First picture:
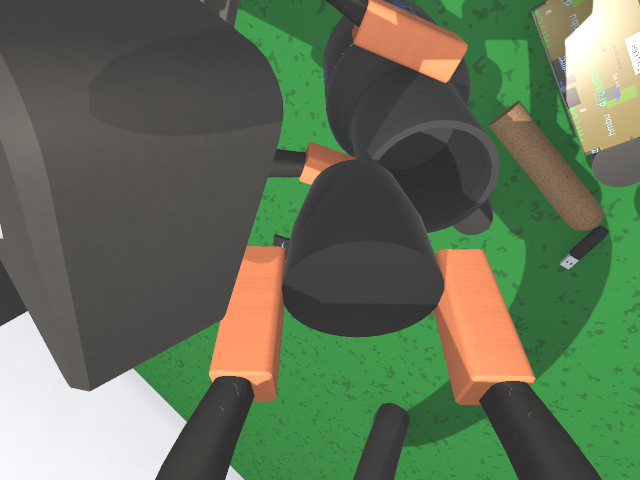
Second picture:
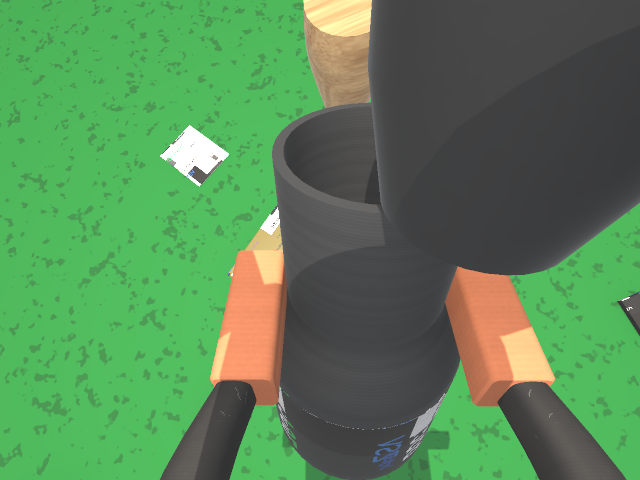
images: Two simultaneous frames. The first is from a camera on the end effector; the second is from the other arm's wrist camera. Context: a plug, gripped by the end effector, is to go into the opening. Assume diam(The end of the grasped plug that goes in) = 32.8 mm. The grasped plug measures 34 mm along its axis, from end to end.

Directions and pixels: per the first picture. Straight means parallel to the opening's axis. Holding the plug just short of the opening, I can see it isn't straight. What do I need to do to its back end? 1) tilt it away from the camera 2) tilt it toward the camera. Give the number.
2
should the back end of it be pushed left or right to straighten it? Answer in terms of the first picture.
right
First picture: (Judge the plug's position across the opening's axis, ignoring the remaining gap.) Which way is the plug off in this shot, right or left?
It's off to the left.
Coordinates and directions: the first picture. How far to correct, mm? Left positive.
-20.5 mm
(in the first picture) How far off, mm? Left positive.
20.5 mm
